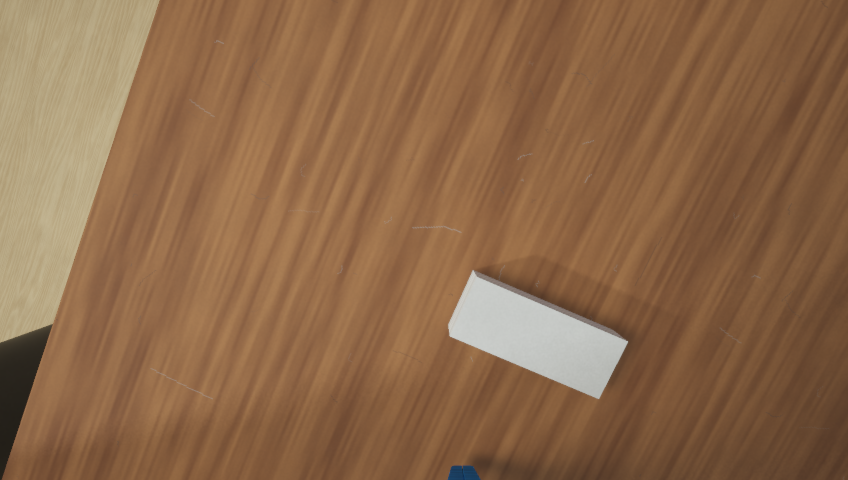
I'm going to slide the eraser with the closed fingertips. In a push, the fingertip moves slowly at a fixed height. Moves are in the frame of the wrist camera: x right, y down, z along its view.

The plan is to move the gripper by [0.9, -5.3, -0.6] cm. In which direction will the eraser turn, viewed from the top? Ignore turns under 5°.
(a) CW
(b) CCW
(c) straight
a

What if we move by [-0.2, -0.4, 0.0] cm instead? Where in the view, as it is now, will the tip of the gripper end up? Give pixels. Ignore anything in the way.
[456, 459]
